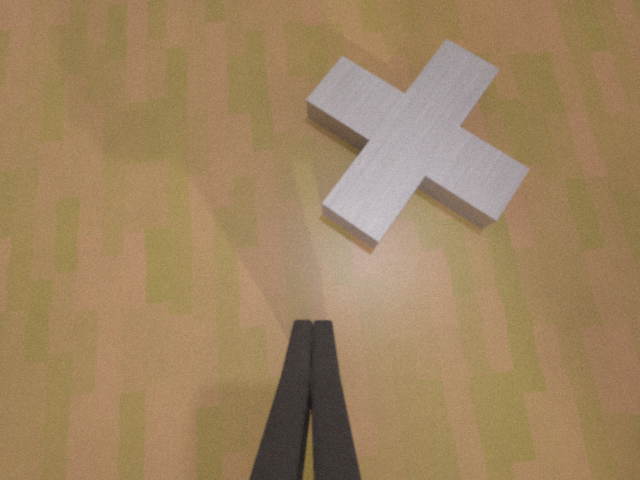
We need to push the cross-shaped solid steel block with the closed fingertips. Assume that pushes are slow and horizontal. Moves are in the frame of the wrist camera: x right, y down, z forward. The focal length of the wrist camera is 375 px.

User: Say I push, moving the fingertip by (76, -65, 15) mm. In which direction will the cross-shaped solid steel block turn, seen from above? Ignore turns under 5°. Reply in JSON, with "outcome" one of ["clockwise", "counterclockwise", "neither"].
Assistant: {"outcome": "counterclockwise"}

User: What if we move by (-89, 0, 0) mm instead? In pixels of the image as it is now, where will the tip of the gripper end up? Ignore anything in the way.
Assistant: (75, 340)

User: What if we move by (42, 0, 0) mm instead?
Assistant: (424, 340)

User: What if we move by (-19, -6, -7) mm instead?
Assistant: (259, 329)

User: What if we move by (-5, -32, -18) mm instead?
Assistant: (295, 257)

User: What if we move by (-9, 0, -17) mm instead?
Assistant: (284, 354)
